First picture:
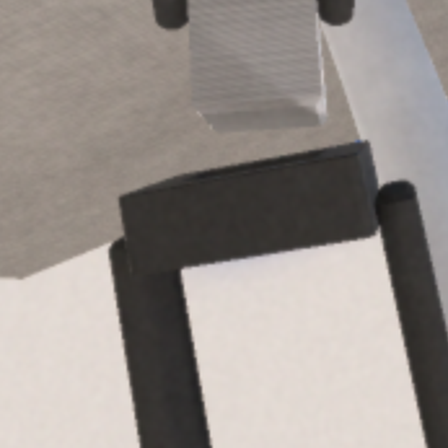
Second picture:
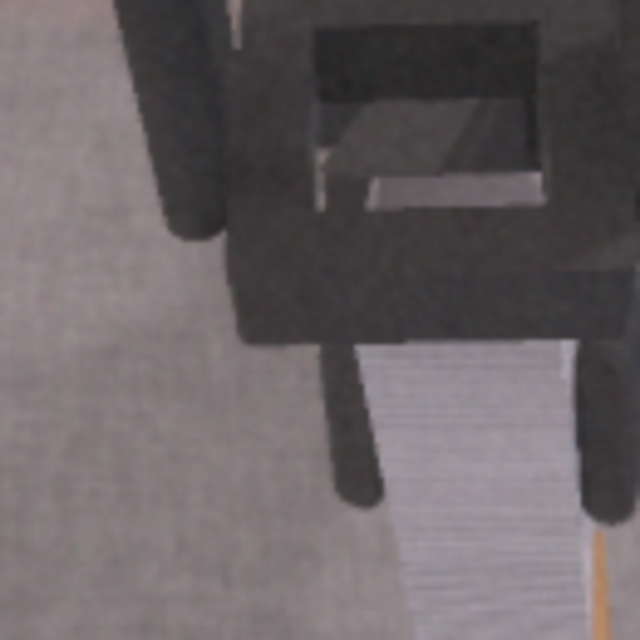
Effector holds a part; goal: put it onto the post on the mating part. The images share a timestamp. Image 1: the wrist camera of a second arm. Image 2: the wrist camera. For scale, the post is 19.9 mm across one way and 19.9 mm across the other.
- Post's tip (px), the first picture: [263, 120]
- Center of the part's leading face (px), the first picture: [254, 165]
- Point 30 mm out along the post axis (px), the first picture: [277, 319]
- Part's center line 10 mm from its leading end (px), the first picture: [266, 229]
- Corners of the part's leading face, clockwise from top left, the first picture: [114, 197], [177, 174], [369, 139], [357, 153]
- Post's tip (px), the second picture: [458, 233]
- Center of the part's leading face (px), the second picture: [429, 186]
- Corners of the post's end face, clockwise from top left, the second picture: [379, 178], [549, 172], [545, 295], [361, 299]
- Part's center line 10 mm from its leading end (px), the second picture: [427, 120]
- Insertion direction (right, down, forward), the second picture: [0.15, 0.76, 0.63]
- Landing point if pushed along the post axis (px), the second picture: [437, 239]
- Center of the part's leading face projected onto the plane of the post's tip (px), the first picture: [251, 122]
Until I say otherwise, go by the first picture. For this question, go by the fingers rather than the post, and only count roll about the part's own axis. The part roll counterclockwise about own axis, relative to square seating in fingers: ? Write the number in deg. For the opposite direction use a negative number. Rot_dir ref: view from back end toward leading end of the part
0.0
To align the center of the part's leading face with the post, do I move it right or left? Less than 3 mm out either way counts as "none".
none
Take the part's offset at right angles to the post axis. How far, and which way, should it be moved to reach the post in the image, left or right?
2.0 mm right
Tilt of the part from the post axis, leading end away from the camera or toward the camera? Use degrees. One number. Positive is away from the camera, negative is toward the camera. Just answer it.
-10.6
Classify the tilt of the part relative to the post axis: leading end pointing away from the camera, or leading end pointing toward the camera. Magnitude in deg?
Toward, 10.6°
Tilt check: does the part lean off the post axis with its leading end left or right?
Left
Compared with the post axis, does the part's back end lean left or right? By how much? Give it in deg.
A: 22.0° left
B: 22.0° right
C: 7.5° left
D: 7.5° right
D
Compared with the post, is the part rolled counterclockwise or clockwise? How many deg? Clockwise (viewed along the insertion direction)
Counterclockwise, 5.0°
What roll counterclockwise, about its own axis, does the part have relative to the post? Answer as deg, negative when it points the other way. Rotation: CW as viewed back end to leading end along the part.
+5.0
